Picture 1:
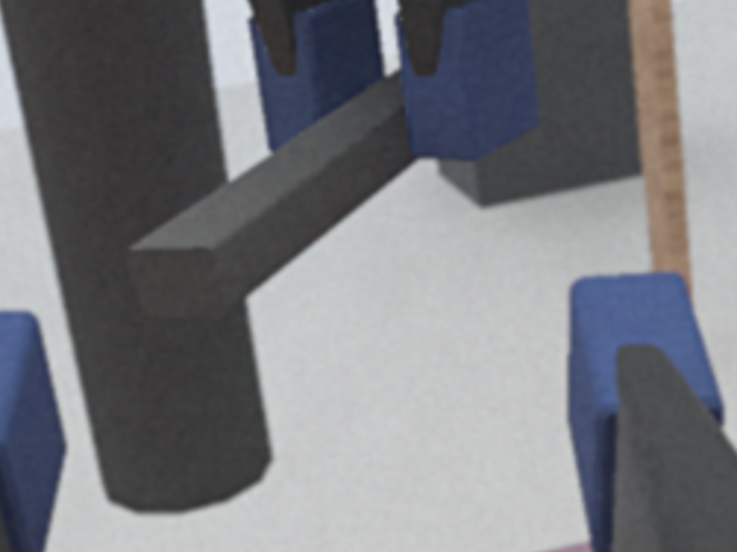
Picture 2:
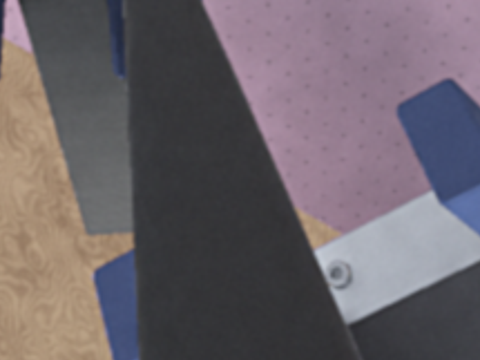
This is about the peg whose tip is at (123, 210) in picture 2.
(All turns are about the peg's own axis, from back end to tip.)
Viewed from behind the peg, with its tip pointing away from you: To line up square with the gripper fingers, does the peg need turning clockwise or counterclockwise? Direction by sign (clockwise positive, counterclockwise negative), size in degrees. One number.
-3

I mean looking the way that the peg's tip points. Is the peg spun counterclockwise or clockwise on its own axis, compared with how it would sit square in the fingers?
Clockwise

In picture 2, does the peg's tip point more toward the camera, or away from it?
Away
